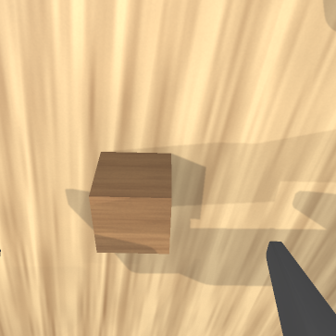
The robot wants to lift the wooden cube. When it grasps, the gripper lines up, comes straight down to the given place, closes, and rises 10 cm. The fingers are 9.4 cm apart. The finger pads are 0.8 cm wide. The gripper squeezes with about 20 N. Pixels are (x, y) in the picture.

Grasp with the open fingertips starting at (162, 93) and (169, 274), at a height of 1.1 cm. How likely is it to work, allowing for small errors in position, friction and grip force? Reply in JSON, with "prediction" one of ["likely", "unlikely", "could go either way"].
{"prediction": "likely"}
